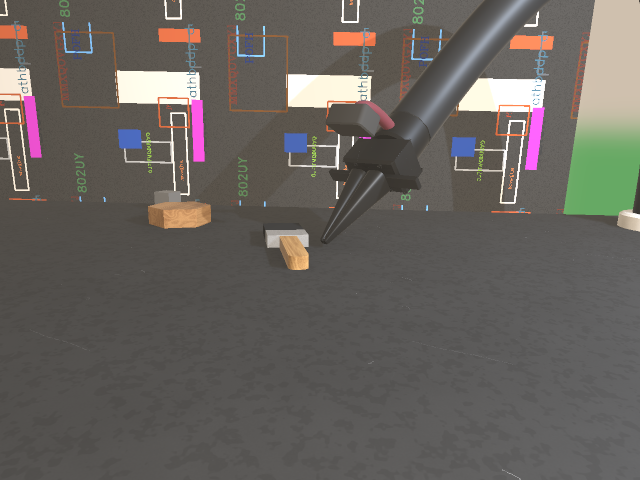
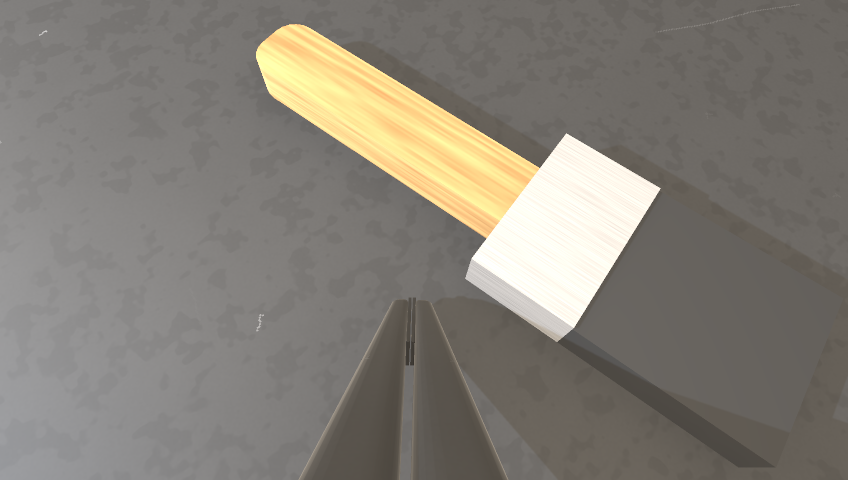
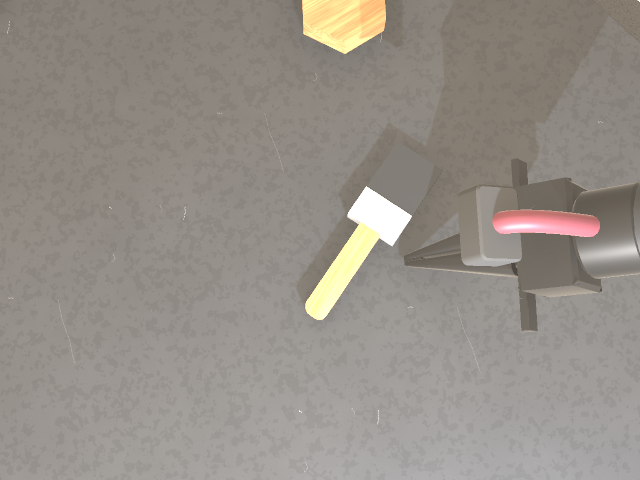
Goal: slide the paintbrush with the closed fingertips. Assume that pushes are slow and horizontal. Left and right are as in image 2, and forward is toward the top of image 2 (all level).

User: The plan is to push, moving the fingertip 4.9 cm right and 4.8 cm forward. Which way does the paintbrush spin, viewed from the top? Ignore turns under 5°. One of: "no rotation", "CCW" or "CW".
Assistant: CW

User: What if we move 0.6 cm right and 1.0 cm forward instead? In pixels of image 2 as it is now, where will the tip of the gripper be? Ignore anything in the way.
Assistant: [435, 266]

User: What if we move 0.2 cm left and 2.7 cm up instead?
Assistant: [400, 264]
